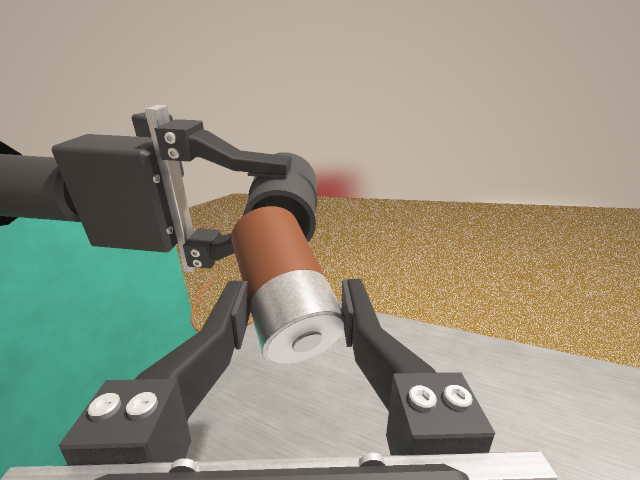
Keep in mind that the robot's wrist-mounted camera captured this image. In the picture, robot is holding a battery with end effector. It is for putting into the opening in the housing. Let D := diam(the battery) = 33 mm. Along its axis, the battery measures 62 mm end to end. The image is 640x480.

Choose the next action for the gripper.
Tilt the battery's back end 22 degrees left and 8 degrees closer to the camera, pivoting on its tip. Move the battery 6.1 mm right and 4.1 mm farther from the camera. Then slide it straight in.
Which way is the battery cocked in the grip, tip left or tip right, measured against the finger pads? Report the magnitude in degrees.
19 degrees left
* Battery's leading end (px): [265, 233]
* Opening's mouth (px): [279, 223]
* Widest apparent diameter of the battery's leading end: 68 px
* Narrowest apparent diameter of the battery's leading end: 49 px
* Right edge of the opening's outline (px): [309, 229]
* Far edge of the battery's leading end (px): [259, 257]
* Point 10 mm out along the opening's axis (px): [277, 233]
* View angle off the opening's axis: 30 degrees
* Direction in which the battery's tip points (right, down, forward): [-0.36, -0.66, 0.66]
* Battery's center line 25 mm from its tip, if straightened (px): [258, 263]
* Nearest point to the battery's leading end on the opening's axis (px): [276, 242]
